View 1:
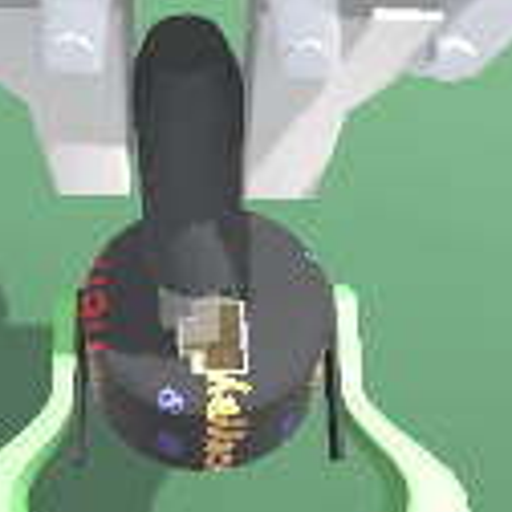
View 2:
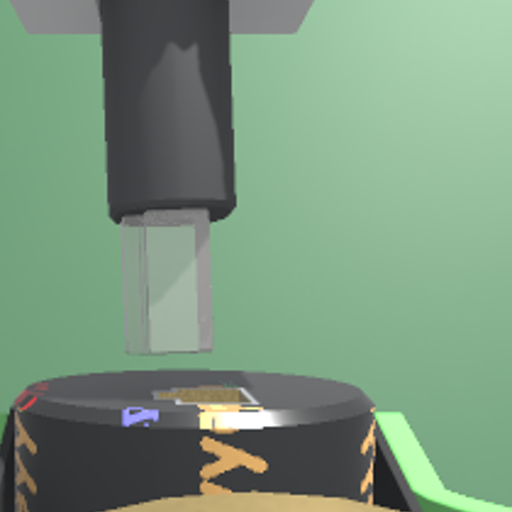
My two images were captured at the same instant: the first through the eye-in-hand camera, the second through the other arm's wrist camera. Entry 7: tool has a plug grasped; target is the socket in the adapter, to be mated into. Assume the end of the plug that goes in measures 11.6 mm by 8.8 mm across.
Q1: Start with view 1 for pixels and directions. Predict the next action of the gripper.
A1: Tilt the plug's tail end 2° to the right and 4° nearer to the camera, pivoting on its tip. Turn it 4° clockwise, as seen from its tail end. Shift the plug 4 mm to the right and 1 mm nearer to the camera. Then guide it straight in.
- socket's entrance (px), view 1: (219, 336)
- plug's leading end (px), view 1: (195, 313)
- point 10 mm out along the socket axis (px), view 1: (221, 301)
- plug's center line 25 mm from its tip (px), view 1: (191, 206)
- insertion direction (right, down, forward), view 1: [-0.04, 0.67, 0.75]
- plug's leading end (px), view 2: (176, 352)
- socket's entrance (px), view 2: (211, 395)
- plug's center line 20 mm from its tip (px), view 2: (169, 171)
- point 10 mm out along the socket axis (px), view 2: (212, 304)
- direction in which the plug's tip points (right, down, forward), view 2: [0.04, 1.00, 0.01]
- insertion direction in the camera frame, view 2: [0.00, 1.00, 0.08]
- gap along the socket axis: 5 mm
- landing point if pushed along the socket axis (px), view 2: (176, 394)
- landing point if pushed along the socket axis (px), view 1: (195, 329)

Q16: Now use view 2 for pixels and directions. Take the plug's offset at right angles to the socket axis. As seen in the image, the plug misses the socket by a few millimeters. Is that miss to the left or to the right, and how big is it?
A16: To the left, 4 mm

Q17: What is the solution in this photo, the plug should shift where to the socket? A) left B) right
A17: B
